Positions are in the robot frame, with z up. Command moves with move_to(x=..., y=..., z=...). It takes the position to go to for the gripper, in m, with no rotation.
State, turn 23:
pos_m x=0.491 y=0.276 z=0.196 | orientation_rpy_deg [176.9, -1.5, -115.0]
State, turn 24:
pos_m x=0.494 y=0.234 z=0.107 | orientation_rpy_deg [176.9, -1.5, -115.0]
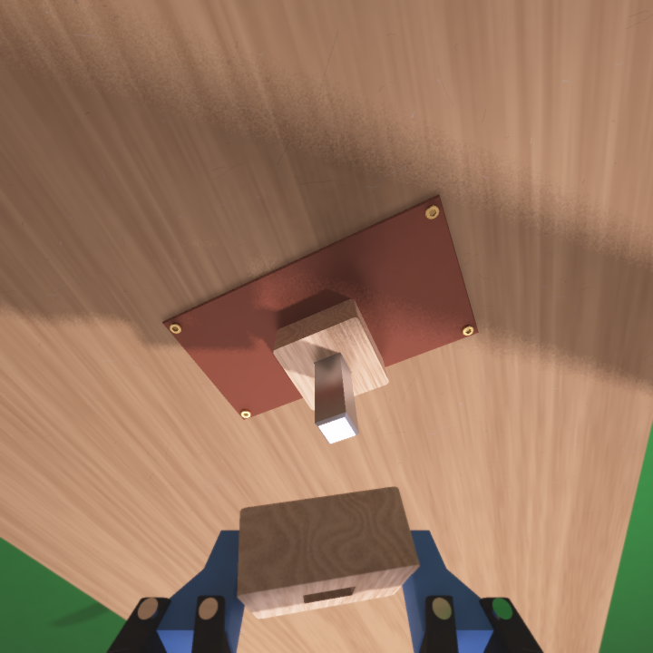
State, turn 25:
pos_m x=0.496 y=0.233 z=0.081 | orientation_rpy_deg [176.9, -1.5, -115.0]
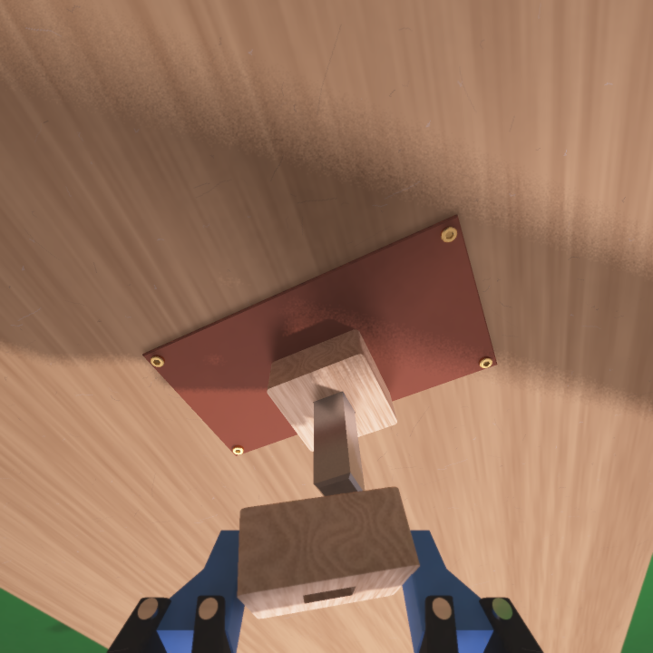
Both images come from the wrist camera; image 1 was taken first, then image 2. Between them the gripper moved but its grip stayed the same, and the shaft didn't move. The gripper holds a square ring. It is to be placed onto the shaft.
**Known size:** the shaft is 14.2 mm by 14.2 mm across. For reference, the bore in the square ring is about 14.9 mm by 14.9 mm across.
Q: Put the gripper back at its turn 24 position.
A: move_to(x=0.494, y=0.234, z=0.107)

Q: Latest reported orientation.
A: [176.9, -1.5, -115.0]
